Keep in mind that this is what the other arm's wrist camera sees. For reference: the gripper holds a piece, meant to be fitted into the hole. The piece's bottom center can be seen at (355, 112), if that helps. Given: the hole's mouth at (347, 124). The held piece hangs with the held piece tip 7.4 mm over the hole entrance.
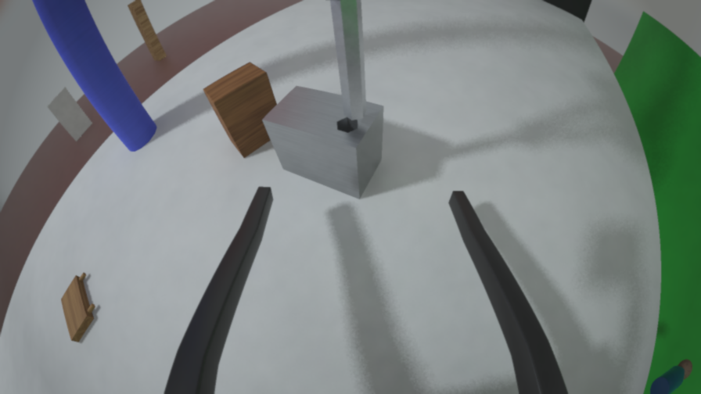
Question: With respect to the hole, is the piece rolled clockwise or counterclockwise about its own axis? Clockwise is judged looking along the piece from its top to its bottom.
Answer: Clockwise

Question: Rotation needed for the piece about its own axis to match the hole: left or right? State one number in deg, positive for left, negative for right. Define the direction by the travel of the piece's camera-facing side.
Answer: -21

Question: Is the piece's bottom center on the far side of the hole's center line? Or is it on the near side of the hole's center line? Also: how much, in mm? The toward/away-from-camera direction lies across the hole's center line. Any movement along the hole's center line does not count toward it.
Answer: 0.5 mm to the far side

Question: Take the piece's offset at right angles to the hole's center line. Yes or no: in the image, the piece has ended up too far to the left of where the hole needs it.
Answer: No

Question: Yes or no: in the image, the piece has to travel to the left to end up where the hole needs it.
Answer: Yes
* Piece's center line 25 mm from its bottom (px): (351, 71)
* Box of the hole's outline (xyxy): [336, 117, 358, 132]
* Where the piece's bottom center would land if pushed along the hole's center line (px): (356, 123)
